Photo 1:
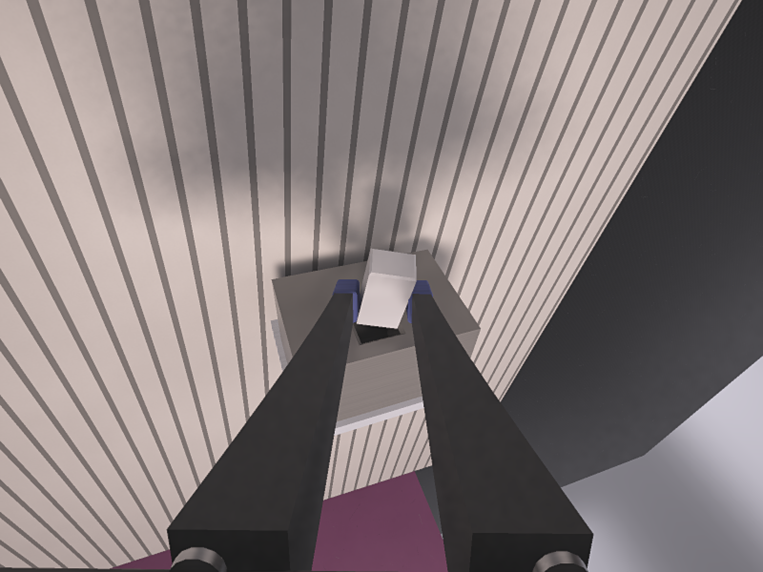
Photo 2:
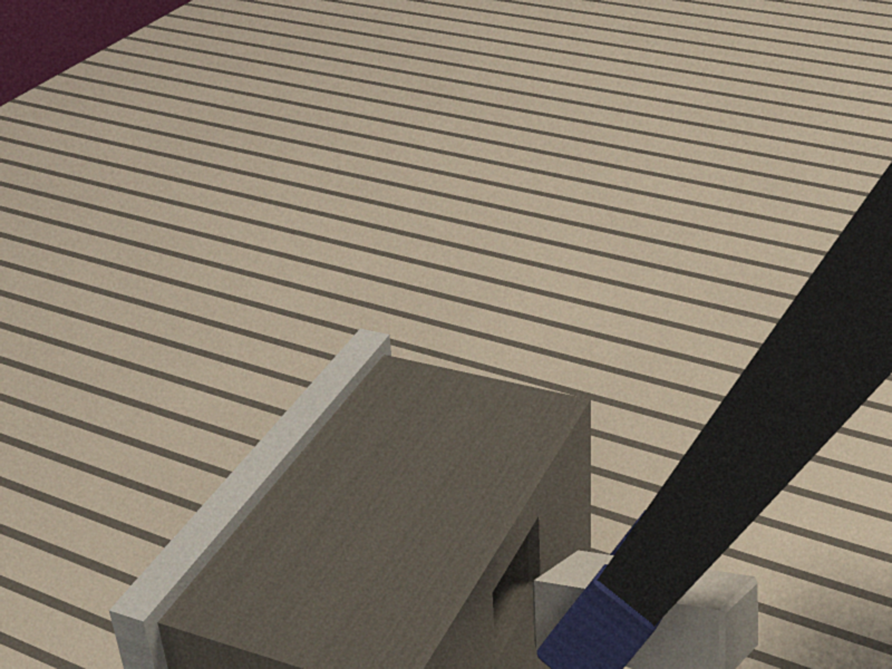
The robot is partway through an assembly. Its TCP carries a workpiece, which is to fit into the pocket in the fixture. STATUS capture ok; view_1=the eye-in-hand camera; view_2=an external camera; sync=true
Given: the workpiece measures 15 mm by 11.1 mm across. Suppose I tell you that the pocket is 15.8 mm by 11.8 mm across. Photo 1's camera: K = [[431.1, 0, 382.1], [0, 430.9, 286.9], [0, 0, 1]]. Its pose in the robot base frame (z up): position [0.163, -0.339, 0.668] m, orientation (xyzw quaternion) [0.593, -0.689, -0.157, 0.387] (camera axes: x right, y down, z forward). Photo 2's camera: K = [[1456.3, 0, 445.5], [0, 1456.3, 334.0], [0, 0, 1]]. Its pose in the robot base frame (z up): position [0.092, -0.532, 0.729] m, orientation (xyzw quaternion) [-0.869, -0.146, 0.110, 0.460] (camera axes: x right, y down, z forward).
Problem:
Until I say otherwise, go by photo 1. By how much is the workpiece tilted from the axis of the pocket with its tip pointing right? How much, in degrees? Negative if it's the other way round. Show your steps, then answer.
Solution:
Tip at [377, 314]
30 mm back along its center line: [393, 264]
If it were straight, that would be at [382, 252]
The difference has a component of 11.5 px right
At about 3.11 px/mm, that's 11.5 / 3.11 = 3.7 mm
Its tail end leans asin(3.7 / 30) = 7° that way, so its tip points left
So: -7
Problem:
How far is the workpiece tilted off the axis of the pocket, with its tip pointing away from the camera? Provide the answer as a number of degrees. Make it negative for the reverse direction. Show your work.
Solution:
If it were straight, the workpiece would be seen about 42° from end-on
It's seen about 34° from end-on
Its tail end leans 42 - 34 = 8° toward the camera, so its tip points away from the camera
So: +8
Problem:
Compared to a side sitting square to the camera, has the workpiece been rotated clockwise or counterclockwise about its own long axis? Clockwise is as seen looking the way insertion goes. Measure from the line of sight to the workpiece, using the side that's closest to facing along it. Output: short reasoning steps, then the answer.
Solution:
Across its tip, its midline runs from [359, 312] to [395, 316]
Square to the camera, that would run from [359, 308] to [394, 319]
So it's rolled about 13° counterclockwise
So: counterclockwise
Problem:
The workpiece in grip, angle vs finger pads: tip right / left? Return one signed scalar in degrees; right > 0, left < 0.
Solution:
-10
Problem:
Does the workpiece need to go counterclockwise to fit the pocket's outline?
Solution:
Yes
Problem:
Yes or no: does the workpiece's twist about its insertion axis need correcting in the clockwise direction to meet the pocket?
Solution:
No
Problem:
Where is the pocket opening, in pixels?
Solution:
[376, 324]
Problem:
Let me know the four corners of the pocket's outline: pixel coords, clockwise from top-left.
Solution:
[351, 318], [389, 309], [401, 331], [361, 341]
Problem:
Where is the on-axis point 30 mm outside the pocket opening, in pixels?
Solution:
[381, 266]
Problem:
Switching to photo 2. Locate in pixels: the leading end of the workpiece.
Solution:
[553, 598]
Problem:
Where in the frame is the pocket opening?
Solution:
[517, 588]
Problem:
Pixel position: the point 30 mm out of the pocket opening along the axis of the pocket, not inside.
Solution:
[703, 639]
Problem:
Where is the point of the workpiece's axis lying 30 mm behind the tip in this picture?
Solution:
[739, 629]
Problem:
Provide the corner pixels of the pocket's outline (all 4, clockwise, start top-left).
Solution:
[535, 528], [537, 583], [499, 649], [496, 593]
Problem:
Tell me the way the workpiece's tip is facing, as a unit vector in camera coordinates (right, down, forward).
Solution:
[-0.86, -0.06, 0.51]
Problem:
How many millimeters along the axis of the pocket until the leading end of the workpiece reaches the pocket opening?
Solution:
6.1 mm
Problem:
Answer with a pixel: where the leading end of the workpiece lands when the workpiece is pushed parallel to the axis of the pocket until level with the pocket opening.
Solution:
[517, 588]
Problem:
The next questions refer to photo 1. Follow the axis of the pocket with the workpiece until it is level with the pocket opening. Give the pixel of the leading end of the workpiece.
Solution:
[376, 324]
